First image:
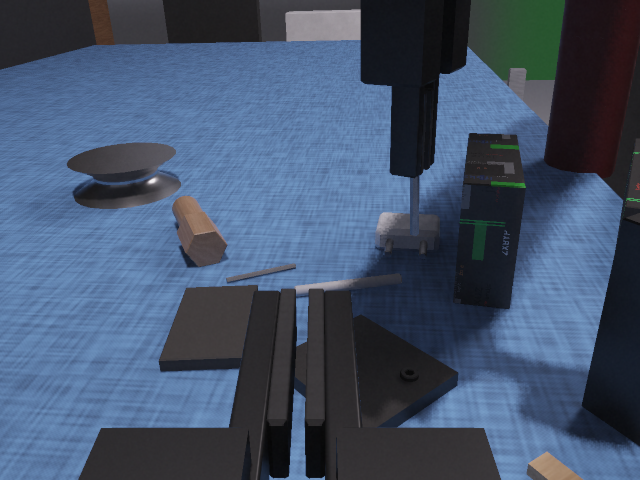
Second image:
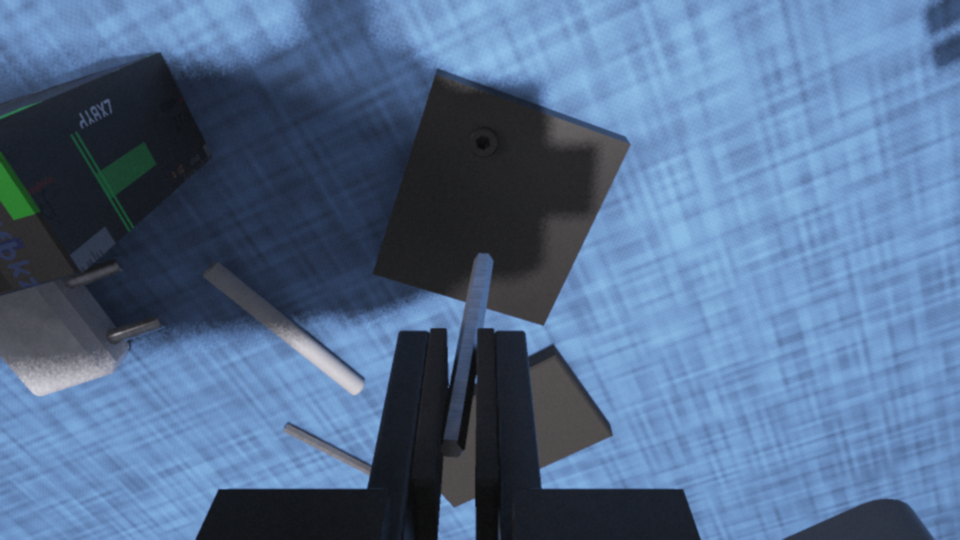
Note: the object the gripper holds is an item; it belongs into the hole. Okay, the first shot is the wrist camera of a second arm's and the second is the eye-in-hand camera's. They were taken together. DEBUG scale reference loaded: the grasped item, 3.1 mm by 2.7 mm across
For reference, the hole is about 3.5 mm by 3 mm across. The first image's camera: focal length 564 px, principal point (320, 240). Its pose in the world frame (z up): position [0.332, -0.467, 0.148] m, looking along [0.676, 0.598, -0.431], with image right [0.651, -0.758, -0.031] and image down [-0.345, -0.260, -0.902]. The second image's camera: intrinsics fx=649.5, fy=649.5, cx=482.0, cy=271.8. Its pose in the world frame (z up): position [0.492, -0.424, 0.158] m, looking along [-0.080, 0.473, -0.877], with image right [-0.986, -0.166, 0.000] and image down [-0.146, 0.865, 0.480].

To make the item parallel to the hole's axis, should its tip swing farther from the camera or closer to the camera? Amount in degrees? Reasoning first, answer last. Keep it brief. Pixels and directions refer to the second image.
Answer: If it were straight, the item would be seen about 28° from end-on
It's seen about 32° from end-on
Its back end leans 32 - 28 = 4° farther from the camera, so its tip points closer to the camera
Answer: farther, 4°

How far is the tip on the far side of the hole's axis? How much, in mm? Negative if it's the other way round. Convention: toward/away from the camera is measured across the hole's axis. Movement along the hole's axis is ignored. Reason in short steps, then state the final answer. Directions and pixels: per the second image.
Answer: The second image: tip at (483, 259), hole at (483, 143)
The first image: tip at (414, 234), hole at (409, 372)
Let g be the gap along the axis, d the offset away from the second image's camera, and s the offset to the right in the second image
s ≈ 0.0 mm
In the second image it looks 18.1 mm out along the axis: 0.3 g + 0.95 d = 18.1
In the first image it looks 45.7 mm out along the axis: 0.78 g + 0.22 d - 0.58 s = 45.7
Solving: g = 58.4 mm, d = 0.6 mm
Answer: 0.6

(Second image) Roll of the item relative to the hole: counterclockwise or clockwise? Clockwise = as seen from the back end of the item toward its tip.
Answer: counterclockwise

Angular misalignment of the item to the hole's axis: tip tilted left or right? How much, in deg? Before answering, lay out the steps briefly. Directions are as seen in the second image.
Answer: Tip at (483, 259)
30 mm back along its center line: (460, 392)
If it were straight, that would be at (484, 377)
The difference has a component of 23.7 px left
At about 8.4 px/mm, that's 23.7 / 8.4 = 2.8 mm
Its back end leans asin(2.8 / 30) = 5° that way, so its tip points right
Answer: right, 5°
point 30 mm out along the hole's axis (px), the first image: (412, 305)
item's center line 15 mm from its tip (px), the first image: (414, 191)
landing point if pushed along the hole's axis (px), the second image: (483, 146)
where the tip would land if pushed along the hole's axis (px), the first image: (408, 371)
